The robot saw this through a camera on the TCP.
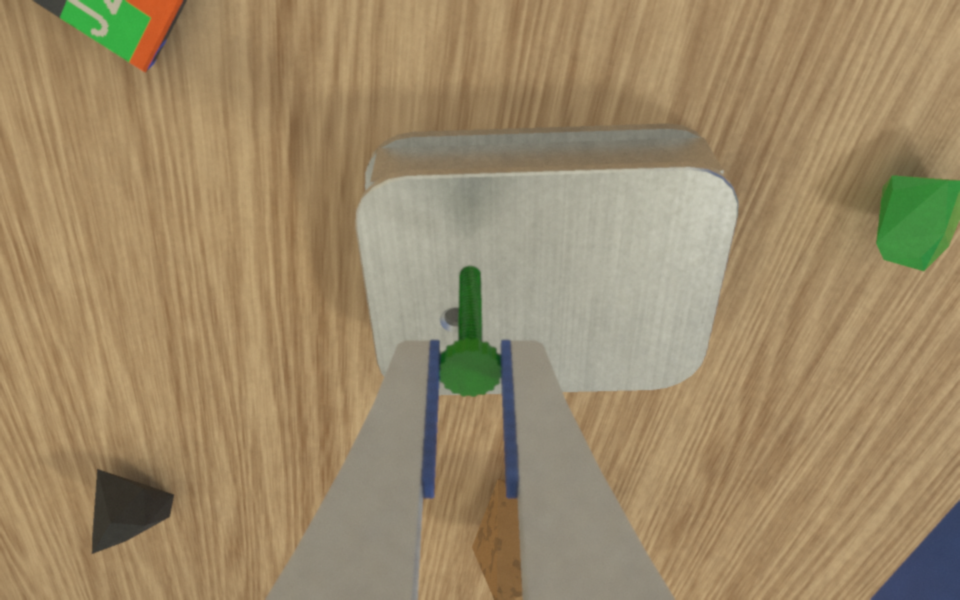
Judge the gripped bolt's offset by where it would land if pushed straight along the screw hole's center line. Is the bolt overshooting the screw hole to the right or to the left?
right
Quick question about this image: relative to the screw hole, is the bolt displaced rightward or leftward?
It's displaced rightward.
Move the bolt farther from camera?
Yes
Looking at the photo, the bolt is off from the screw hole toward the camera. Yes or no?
Yes
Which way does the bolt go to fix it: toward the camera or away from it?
Away from the camera, 17.9 mm.
